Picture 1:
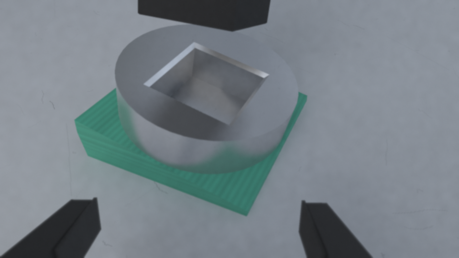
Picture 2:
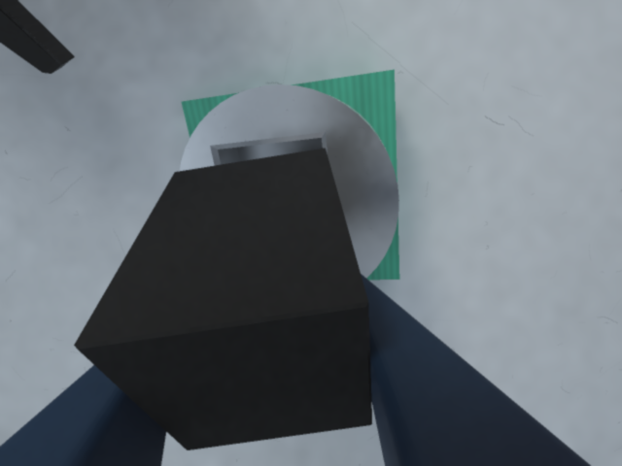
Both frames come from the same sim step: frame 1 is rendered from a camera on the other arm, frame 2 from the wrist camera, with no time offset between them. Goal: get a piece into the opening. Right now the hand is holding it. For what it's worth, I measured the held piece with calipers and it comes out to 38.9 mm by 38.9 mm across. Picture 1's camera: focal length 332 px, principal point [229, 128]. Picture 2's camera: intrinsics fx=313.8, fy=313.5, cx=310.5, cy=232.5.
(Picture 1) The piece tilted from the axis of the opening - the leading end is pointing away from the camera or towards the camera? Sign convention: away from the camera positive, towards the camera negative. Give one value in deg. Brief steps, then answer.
If it were straight, the piece would be seen about 62° from end-on
It's seen about 83° from end-on
Its rear end leans 83 - 62 = 21° away from the camera, so its leading end points towards the camera
=> -21
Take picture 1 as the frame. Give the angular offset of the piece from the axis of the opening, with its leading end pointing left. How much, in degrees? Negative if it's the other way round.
-3
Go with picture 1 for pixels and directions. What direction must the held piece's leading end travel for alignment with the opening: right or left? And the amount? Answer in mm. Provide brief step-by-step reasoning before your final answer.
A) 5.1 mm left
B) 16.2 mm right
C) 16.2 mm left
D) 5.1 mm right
Leading end at [207, 19], opening at [210, 79]
Gap along the axis ≈ 28.1 mm
Pushed straight in, it lands at [200, 74]
Its miss has a component of 11.1 px left
Scale that way ≈ 2.16 px/mm
Offset = 11.1 / 2.16 = 5.1 mm
=> D
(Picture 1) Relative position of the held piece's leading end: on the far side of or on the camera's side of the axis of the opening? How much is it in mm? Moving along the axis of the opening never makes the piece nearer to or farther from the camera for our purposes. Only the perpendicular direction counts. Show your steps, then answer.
Picture 1: leading end at [207, 19], opening at [210, 79]
Picture 2: leading end at [266, 220], opening at [274, 197]
Let g be the gap along the axis, d the offset away from picture 1's camera, and s the offset to the right in picture 1
s ≈ -5.1 mm
In picture 1 it looks 23.4 mm out along the axis: 0.79 g + 0.61 d + 0.01 s = 23.4
In picture 2 it looks 3.1 mm across the axis (down is positive): 0.98 d - 0.21 s = 3.1
Solving: g = 28.1 mm, d = 2.1 mm
=> 2.1 mm to the far side
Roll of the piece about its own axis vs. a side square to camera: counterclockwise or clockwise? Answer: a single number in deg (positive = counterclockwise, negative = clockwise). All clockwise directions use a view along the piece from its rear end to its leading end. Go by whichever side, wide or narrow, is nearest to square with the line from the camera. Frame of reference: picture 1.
-26
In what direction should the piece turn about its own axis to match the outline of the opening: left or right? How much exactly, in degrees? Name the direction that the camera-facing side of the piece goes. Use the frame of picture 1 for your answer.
0°
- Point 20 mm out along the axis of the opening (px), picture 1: [216, 41]
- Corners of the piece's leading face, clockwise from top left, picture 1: [139, 14], [189, 10], [265, 23], [232, 31]
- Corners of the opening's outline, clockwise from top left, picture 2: [215, 150], [320, 138], [331, 243], [236, 247]
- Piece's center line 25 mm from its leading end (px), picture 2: [262, 283]
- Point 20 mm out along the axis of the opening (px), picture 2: [257, 213]
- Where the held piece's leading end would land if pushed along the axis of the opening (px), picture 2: [288, 196]
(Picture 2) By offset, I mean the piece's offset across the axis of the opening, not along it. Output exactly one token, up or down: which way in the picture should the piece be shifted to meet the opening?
down
